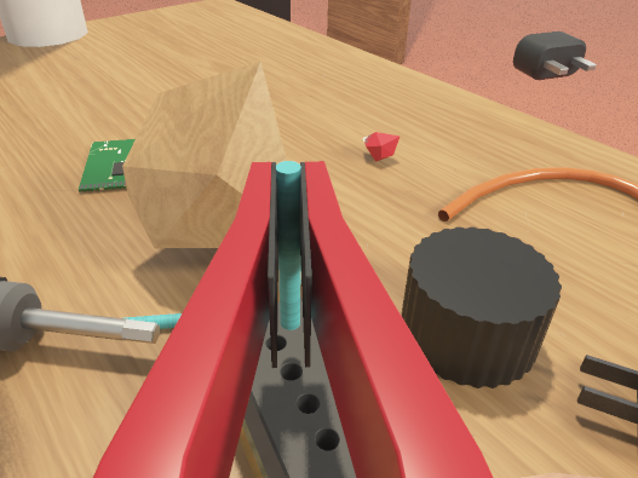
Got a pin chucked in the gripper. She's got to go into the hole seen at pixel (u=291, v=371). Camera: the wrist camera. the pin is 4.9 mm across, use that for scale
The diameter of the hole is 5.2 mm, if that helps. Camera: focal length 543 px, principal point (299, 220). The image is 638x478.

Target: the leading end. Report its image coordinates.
(290, 322)

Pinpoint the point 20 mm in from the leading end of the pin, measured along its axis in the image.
(289, 259)

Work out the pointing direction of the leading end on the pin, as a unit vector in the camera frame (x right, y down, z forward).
[0.00, 0.81, 0.59]

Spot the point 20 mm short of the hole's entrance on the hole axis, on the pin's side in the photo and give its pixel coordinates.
(290, 313)

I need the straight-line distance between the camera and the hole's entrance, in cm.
13.8 cm

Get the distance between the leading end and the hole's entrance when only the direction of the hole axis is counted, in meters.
0.0108

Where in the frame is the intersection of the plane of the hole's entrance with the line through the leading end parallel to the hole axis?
(290, 352)

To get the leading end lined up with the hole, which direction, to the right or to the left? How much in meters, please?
0.0000 m

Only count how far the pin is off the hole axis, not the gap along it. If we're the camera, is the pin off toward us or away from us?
away from us

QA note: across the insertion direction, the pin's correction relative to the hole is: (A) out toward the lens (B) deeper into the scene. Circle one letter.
A
